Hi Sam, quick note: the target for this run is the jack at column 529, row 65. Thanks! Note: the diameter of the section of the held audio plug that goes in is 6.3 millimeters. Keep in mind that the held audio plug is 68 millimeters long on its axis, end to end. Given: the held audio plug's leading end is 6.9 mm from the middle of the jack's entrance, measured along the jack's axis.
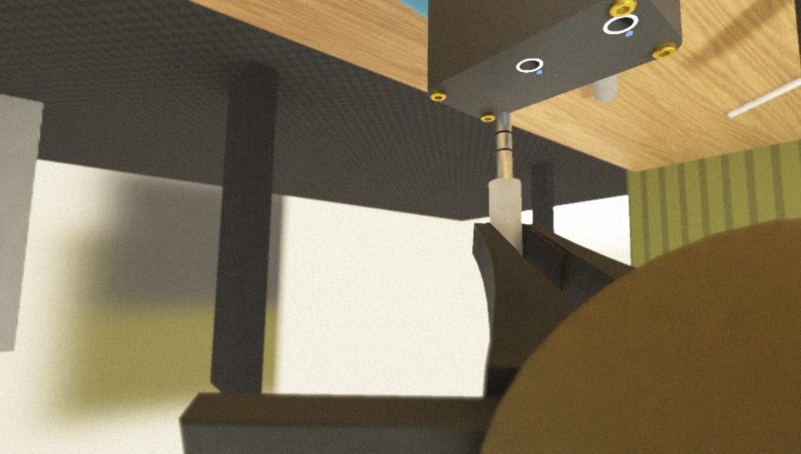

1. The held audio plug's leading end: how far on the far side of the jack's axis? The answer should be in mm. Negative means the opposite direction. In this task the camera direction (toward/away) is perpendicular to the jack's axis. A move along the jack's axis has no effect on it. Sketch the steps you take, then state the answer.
Tip at (502, 113), jack at (529, 65)
Gap along the axis ≈ 6.9 mm
Pushed straight in, it lands at (502, 97)
Its miss has a component of 28.4 px to the far side
Scale that way ≈ 1.24 px/mm
Offset = 28.4 / 1.24 = 22.9 mm
=> 22.9

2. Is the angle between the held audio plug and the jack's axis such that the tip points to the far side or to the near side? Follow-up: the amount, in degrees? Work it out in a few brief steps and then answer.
If it were straight, the held audio plug would be seen about 67° from end-on
It's seen about 63° from end-on
Its rear end leans 67 - 63 = 4° to the near side, so its tip points to the far side
=> 4° to the far side

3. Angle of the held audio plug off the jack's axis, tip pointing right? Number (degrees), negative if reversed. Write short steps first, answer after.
Tip at (502, 113)
50 mm back along its center line: (505, 232)
If it were straight, that would be at (504, 233)
The difference has a component of 1.8 px right
At about 2.61 px/mm, that's 1.8 / 2.61 = 0.7 mm
Its rear end leans asin(0.7 / 50) = 1° that way, so its tip points left
=> -1

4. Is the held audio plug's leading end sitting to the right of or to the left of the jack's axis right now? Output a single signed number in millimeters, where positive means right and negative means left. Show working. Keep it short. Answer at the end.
Tip at (502, 113), jack at (529, 65)
Gap along the axis ≈ 6.9 mm
Pushed straight in, it lands at (502, 97)
Its miss has a component of 27.3 px left
Scale that way ≈ 2.72 px/mm
Offset = 27.3 / 2.72 = 10.0 mm
=> -10.0

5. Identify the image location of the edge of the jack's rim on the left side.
(519, 66)

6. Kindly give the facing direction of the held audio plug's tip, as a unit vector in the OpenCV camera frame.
[0.02, -0.98, 0.18]

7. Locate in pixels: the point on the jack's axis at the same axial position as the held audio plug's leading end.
(529, 84)
